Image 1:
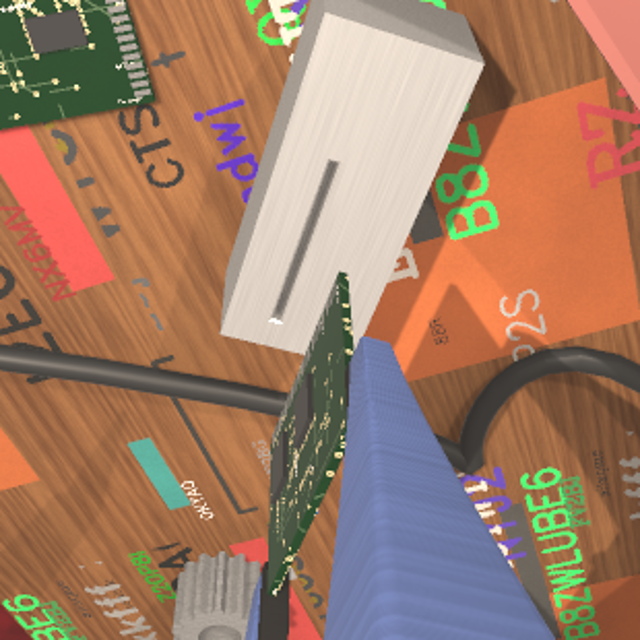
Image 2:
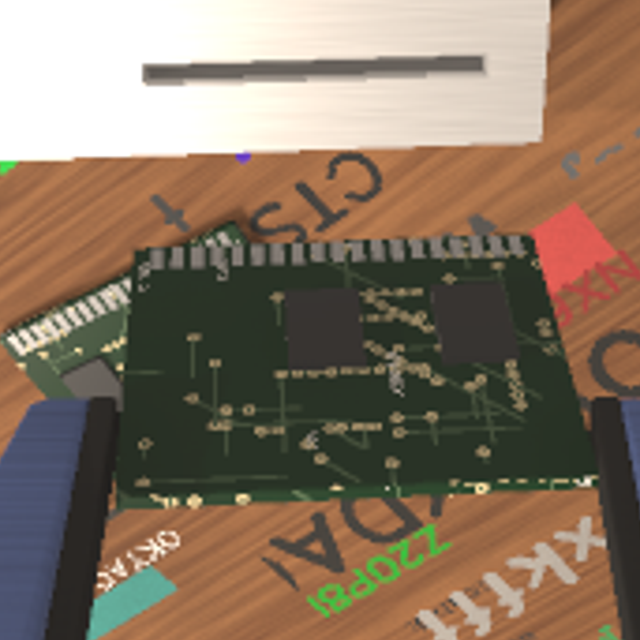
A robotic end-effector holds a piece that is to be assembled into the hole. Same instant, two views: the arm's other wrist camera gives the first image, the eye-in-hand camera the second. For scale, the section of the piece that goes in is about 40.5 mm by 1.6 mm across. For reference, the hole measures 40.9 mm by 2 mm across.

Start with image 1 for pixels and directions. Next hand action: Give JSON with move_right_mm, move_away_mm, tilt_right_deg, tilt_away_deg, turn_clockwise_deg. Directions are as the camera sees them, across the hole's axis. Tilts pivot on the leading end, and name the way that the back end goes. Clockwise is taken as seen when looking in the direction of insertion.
{"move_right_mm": -0.2, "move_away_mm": -0.1, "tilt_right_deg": 0, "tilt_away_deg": 0, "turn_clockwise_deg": 0}
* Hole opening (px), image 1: (303, 246)
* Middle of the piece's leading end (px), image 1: (306, 361)
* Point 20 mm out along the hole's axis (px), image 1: (304, 301)
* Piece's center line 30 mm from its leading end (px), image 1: (309, 481)
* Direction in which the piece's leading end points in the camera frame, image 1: [-0.02, -0.64, 0.77]
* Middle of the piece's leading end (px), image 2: (334, 246)
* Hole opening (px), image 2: (317, 70)
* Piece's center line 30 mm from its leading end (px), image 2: (353, 437)
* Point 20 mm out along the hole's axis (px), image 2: (325, 154)
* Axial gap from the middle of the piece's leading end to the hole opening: 38.7 mm
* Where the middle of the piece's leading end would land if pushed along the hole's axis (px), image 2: (317, 68)
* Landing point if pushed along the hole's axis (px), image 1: (304, 247)

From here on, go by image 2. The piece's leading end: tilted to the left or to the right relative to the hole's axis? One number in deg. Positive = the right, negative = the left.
0

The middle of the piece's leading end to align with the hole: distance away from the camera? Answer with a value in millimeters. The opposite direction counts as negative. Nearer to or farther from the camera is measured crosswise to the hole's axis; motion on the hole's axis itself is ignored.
0.2

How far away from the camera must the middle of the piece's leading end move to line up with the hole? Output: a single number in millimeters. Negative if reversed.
0.2
